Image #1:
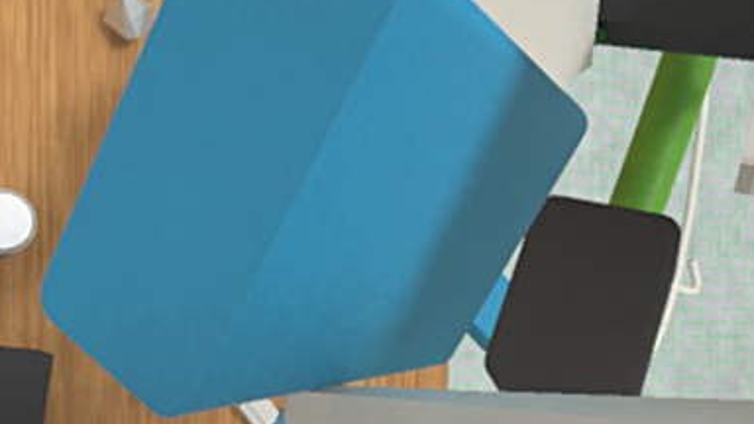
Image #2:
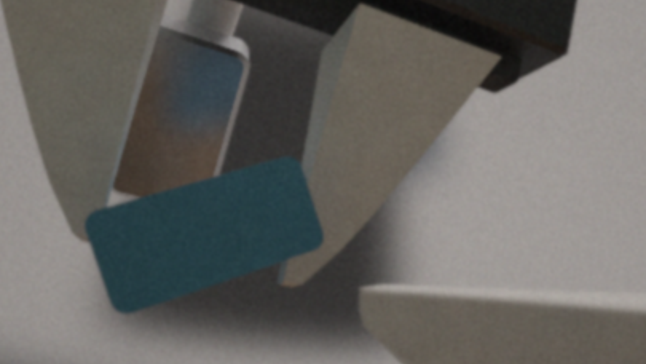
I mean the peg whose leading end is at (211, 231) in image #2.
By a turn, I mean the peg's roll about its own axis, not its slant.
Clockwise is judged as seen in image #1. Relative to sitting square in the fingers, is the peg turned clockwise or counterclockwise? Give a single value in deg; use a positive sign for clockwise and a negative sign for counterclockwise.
32
